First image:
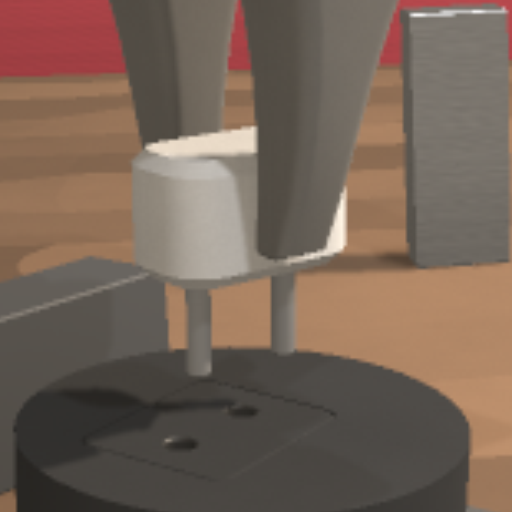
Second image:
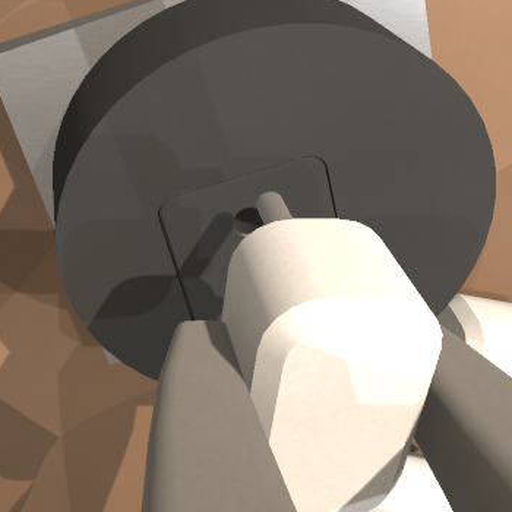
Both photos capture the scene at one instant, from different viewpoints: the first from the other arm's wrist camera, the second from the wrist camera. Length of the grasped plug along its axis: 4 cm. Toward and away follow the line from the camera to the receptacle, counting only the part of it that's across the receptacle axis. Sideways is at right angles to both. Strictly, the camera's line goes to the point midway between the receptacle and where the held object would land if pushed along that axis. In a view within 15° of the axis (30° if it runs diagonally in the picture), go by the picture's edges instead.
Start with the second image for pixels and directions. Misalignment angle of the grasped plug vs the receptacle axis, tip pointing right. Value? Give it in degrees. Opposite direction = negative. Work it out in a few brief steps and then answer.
Tip at (261, 248)
30 mm back along its center line: (314, 371)
If it were straight, that would be at (320, 368)
The difference has a component of 6.4 px left
At about 7.4 px/mm, that's 6.4 / 7.4 = 0.9 mm
Its back end leans asin(0.9 / 30) = 2° that way, so its tip points right
Final answer: 2

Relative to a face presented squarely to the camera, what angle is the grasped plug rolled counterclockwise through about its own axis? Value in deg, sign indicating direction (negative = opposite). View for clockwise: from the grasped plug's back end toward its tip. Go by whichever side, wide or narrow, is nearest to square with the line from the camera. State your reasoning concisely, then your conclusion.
Across its tip, its midline runs from (249, 248) to (273, 248)
Square to the camera, that would run from (249, 252) to (272, 244)
So it's rolled about 26° clockwise
Final answer: -26

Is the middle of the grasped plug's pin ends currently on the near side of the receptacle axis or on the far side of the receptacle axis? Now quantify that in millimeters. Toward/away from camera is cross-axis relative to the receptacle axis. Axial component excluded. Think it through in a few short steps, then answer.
The second image: tip at (261, 248), receptacle at (259, 262)
The first image: tip at (242, 363), receptacle at (211, 427)
Let g be the gap along the axis, d the offset away from the second image's camera, and s the offset to the right in the second image
s ≈ 1.3 mm
In the second image it looks -2.1 mm out along the axis: 0.62 g + 0.79 d - 0.01 s = -2.1
In the first image it looks 11.5 mm out along the axis: 0.93 g - 0.34 d - 0.16 s = 11.5
Solving: g = 9.0 mm, d = -9.7 mm
Final answer: near side, 9.7 mm

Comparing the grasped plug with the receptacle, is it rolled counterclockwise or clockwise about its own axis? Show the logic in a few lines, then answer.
Across its tip, its midline runs from (249, 248) to (273, 248)
Matched to the receptacle, that would run from (249, 251) to (273, 245)
So it's rolled about 19° clockwise
Final answer: clockwise
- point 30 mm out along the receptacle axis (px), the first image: (213, 264)
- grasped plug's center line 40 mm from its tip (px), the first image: (240, 144)
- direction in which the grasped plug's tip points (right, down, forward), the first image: [-0.01, 0.95, 0.31]
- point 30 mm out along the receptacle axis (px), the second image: (312, 373)
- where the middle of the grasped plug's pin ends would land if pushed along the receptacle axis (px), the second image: (247, 221)
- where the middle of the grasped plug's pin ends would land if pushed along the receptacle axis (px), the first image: (241, 410)
